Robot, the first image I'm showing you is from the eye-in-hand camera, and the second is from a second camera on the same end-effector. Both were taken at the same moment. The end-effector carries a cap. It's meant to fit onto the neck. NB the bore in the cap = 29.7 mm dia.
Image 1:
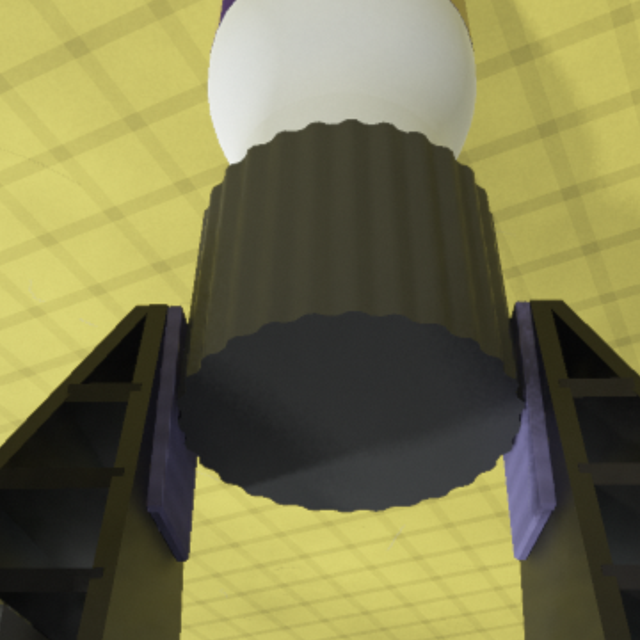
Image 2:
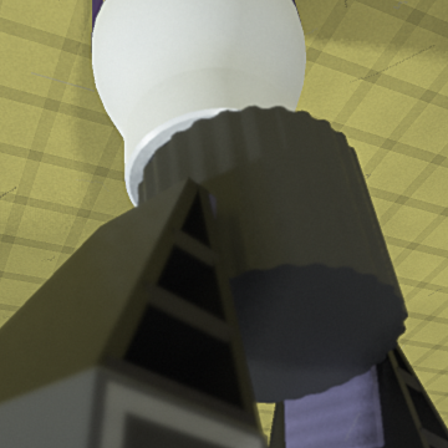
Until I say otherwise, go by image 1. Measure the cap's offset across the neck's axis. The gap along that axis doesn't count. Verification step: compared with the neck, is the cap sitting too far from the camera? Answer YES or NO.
NO
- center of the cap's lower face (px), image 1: x=347, y=239
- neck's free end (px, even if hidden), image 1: x=342, y=236
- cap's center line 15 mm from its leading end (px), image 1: x=348, y=335
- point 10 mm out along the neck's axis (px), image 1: x=343, y=294
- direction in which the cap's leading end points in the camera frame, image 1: [0.01, -0.76, 0.65]
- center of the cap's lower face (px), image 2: x=249, y=194
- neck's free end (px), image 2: x=216, y=181
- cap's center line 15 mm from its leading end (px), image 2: x=264, y=272
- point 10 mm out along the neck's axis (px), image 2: x=222, y=228
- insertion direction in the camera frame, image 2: [-0.12, -0.80, 0.59]
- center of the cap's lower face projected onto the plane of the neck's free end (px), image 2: x=244, y=165
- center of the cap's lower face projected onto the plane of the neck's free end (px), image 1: x=347, y=203
